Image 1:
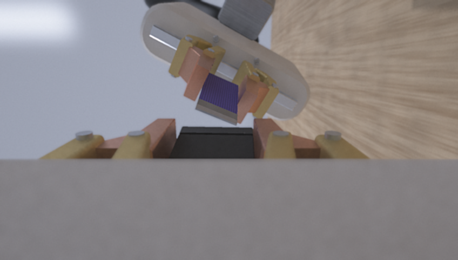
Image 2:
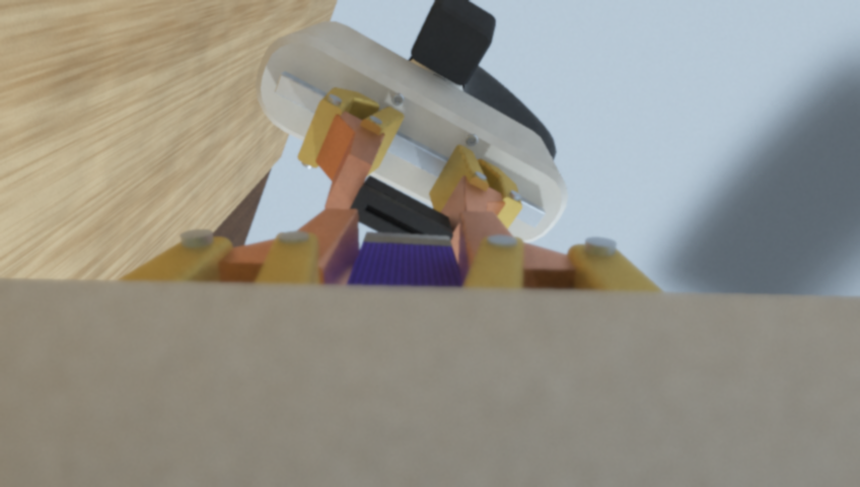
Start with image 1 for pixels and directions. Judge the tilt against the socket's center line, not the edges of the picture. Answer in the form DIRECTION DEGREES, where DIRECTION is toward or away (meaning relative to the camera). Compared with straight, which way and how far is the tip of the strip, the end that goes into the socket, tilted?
away 2
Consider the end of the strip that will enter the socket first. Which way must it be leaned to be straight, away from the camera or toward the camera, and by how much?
Toward the camera, 2°
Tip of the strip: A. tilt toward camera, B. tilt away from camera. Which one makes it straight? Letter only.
A
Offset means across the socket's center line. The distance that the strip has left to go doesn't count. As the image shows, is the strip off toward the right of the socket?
No
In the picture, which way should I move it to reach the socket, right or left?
right
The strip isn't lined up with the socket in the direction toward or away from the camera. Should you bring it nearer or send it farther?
Farther
